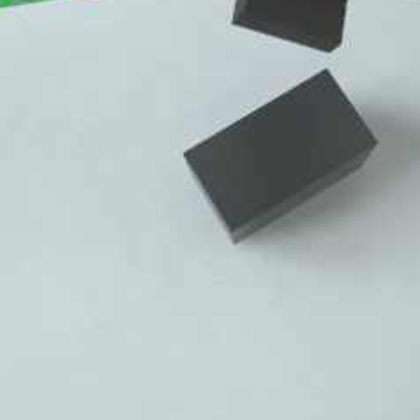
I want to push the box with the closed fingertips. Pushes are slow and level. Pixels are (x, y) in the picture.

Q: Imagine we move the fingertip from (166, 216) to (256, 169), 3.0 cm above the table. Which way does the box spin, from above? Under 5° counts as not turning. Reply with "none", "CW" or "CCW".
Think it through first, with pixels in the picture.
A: In the picture, it goes mostly right.
The center of mass is at (278, 160).
The push's line passes through the center of mass.
Pushing right, through the center of mass, slides it with almost no turn.
Answer: none
